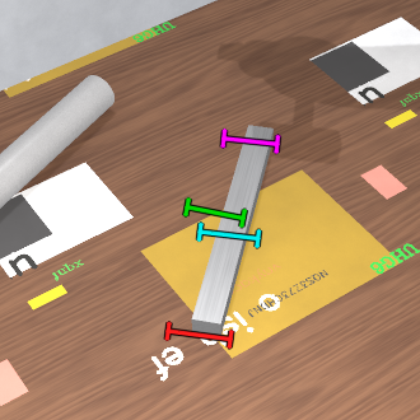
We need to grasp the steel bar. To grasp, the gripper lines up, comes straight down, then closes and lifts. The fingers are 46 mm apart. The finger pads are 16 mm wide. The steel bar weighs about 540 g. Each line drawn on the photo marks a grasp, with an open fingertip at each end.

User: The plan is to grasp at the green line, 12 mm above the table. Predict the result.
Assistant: A finger hits the steel bar on the way in.
